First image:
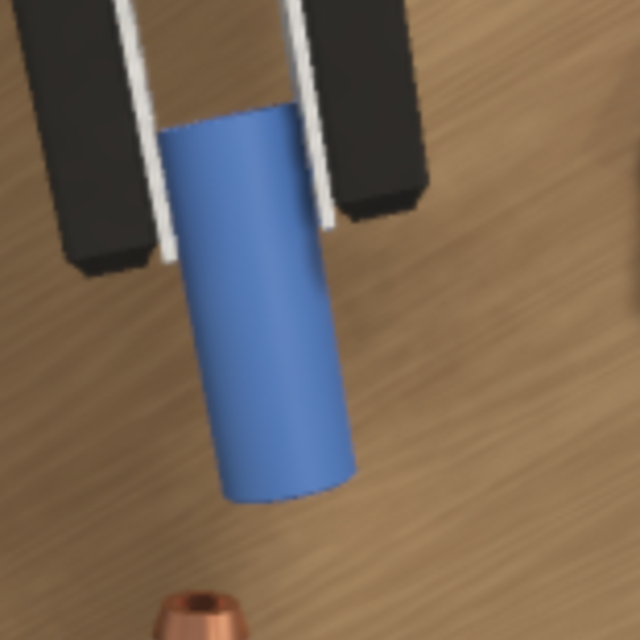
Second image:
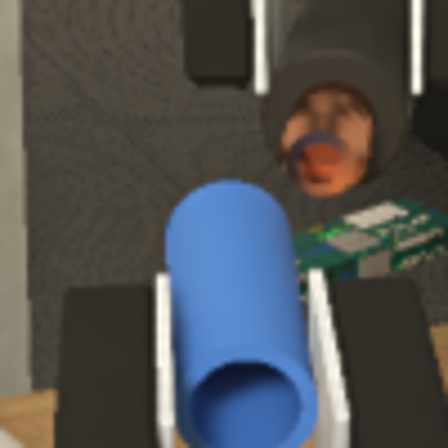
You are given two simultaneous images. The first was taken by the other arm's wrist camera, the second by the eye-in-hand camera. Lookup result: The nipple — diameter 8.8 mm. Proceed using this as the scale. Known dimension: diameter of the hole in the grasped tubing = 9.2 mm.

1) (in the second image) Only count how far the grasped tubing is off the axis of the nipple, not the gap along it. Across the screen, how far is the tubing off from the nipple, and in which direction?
6.1 mm to the left

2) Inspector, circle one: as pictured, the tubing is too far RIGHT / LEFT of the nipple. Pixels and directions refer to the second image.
Left

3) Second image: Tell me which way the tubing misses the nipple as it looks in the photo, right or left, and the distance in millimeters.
Left, 6.1 millimeters

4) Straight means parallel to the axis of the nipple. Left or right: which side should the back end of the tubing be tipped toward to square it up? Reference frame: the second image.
Left

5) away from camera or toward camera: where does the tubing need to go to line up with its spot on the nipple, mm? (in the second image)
toward camera, 6.3 mm

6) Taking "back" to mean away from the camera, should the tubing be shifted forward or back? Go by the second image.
forward
